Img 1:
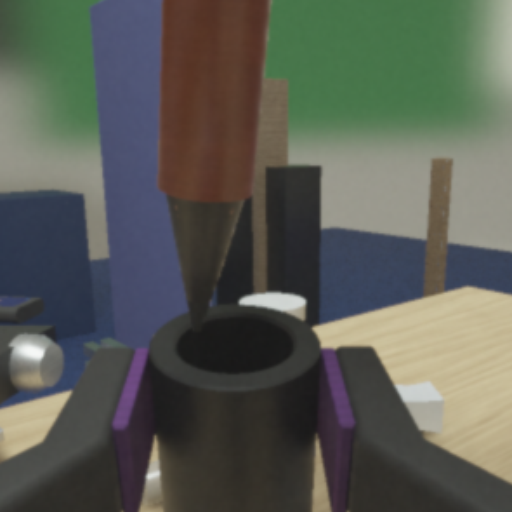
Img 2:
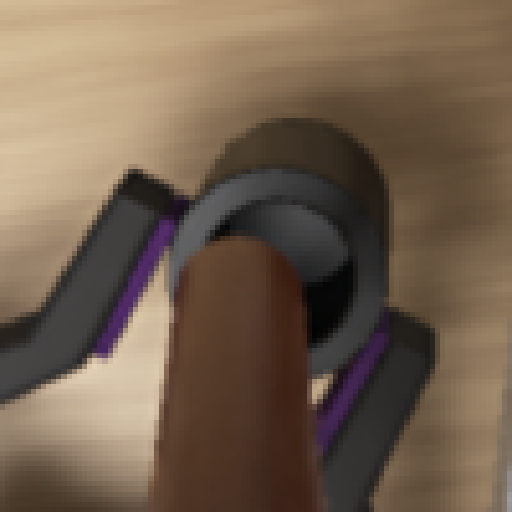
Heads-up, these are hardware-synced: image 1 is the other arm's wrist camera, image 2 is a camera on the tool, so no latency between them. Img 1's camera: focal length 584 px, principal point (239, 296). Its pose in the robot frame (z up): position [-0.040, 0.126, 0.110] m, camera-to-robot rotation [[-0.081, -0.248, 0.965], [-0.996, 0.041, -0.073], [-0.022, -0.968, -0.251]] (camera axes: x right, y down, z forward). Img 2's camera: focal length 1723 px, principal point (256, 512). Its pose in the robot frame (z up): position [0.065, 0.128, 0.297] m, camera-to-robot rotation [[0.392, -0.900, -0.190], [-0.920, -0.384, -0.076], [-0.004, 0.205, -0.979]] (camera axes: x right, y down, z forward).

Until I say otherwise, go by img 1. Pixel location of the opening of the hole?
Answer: (234, 340)
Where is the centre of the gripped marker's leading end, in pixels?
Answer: (196, 330)
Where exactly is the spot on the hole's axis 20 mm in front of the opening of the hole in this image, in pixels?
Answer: (232, 223)
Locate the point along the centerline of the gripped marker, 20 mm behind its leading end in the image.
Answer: (203, 214)
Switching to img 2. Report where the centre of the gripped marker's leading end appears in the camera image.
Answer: (238, 243)
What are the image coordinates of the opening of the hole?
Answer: (276, 279)
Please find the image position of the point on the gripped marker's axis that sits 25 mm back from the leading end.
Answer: (238, 301)
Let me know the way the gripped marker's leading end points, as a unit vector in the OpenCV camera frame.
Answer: [-0.01, -0.40, 0.92]
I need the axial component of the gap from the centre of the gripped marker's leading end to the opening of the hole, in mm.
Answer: 0.9
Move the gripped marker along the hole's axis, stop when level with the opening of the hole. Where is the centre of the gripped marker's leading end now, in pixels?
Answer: (239, 241)
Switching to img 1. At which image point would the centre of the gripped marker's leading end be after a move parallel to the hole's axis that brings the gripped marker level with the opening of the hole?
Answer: (197, 334)
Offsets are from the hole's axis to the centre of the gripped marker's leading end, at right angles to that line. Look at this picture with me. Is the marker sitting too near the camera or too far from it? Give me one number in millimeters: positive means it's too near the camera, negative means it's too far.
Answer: -2.3 mm
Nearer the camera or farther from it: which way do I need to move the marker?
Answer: Nearer the camera.
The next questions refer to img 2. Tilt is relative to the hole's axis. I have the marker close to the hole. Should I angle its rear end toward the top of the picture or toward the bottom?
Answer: Top
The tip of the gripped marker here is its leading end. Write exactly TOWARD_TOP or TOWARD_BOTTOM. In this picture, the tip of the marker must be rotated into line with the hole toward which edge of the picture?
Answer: TOWARD_BOTTOM
